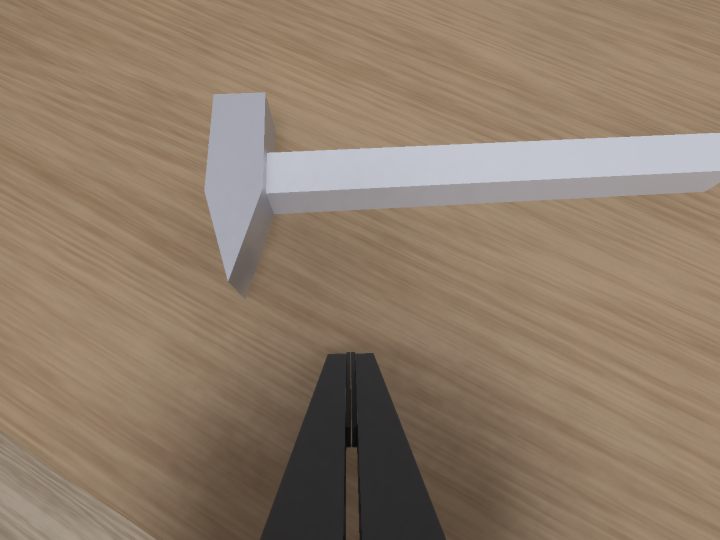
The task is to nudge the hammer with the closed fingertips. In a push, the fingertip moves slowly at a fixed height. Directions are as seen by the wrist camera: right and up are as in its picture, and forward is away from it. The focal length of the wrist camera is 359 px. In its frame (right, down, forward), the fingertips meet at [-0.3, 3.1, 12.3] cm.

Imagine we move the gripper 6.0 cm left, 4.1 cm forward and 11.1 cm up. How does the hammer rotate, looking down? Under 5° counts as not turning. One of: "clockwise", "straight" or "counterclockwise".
clockwise

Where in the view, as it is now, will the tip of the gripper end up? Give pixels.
[221, 93]

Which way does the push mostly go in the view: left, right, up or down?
up

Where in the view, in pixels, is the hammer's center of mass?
[279, 175]
